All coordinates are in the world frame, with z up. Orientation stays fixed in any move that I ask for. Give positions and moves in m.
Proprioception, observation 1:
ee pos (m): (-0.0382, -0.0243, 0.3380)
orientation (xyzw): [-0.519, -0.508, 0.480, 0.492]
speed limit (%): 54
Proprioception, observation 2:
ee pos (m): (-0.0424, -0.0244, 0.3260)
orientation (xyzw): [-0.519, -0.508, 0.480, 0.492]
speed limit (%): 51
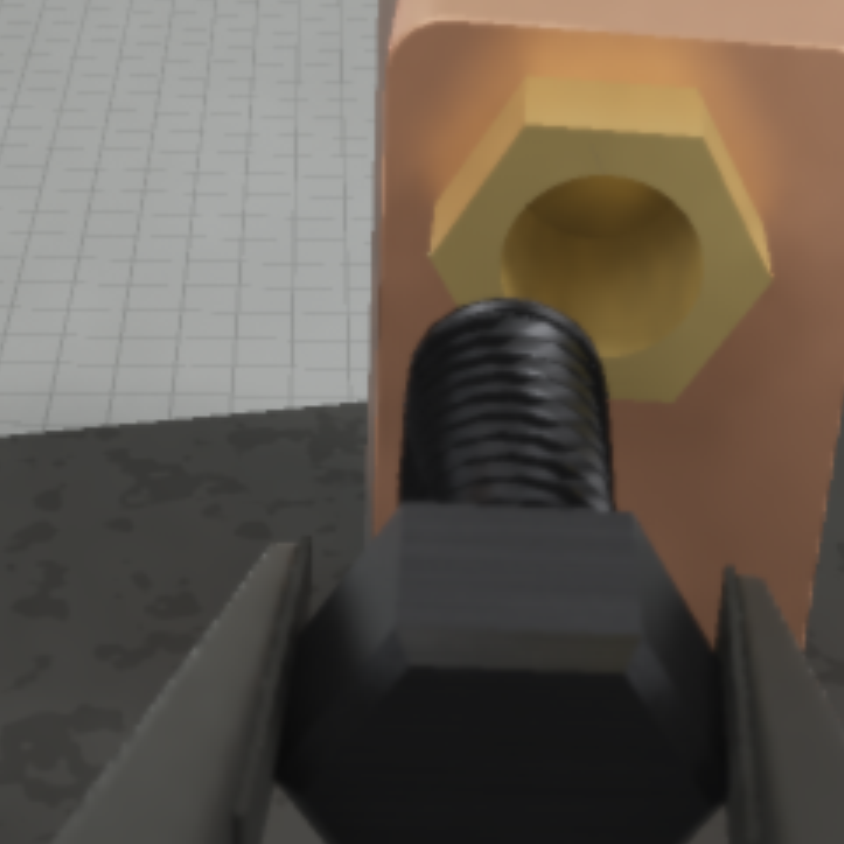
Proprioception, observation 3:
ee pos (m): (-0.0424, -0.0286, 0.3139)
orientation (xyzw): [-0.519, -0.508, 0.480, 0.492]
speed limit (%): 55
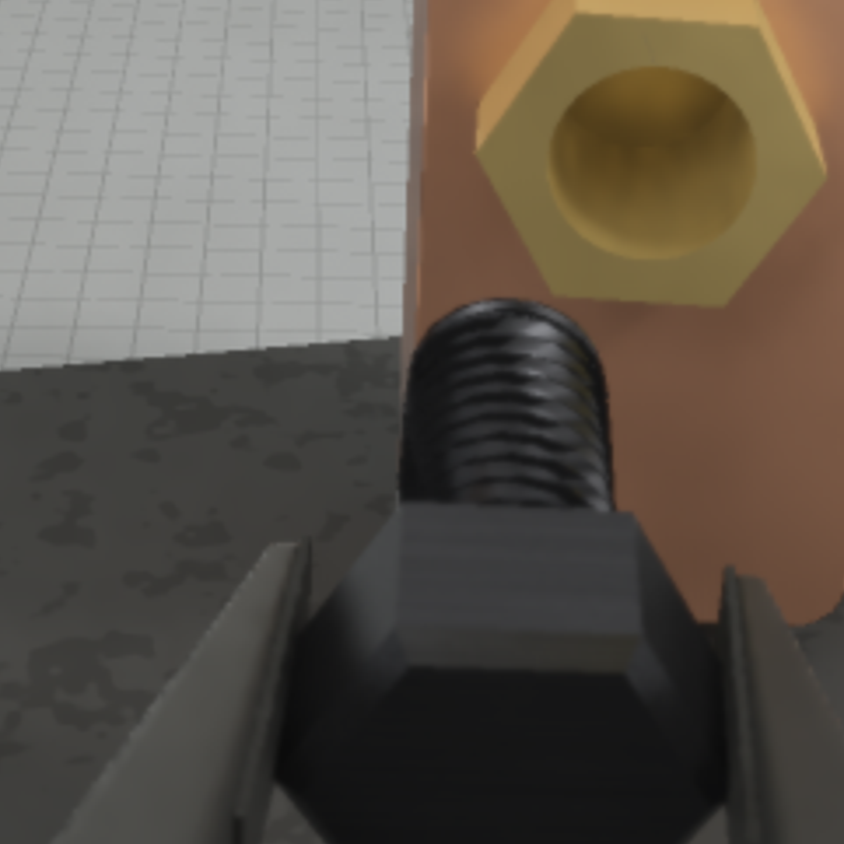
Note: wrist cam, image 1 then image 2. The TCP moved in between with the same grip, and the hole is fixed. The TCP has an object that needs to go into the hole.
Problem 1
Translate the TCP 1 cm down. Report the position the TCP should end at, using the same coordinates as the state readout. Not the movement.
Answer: (-0.0424, -0.0286, 0.3039)

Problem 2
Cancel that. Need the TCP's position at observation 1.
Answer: (-0.0382, -0.0243, 0.3380)

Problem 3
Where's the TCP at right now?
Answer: (-0.0424, -0.0286, 0.3139)
